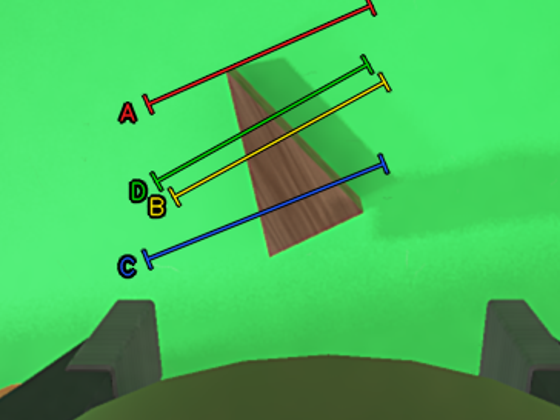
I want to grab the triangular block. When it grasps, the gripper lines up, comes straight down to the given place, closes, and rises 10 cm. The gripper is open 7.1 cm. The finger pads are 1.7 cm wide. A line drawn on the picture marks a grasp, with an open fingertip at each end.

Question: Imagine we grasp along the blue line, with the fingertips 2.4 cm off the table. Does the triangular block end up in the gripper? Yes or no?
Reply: No
